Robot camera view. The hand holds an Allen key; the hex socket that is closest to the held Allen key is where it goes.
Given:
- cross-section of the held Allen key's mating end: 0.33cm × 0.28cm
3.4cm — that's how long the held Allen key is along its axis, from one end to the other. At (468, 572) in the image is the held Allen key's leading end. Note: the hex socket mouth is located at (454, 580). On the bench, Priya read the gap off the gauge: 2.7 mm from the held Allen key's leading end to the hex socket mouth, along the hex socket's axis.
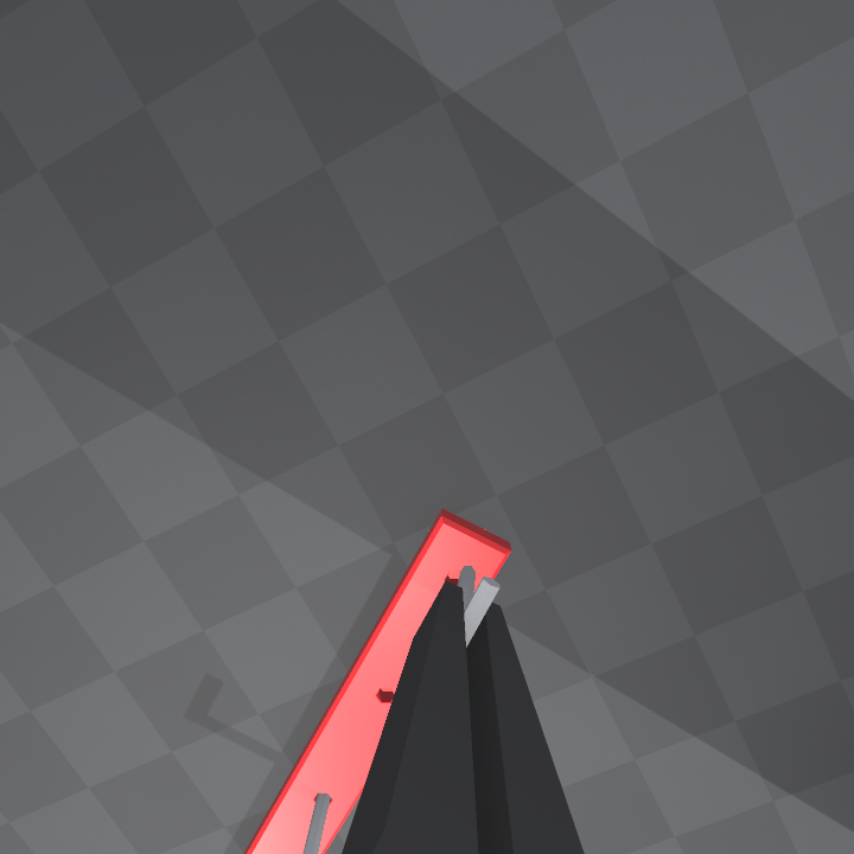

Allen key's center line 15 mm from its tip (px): (463, 600)
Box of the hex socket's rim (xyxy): [445, 572, 464, 587]
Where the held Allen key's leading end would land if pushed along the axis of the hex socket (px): (467, 566)
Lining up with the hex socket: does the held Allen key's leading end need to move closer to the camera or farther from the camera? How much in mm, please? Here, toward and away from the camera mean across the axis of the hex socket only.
Farther, 3.1 mm
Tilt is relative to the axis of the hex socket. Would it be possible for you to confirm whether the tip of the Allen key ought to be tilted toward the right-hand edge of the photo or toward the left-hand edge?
It ought to be tilted toward the left-hand edge.
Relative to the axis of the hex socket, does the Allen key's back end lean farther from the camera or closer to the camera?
Closer
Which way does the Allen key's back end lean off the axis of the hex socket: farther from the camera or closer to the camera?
Closer
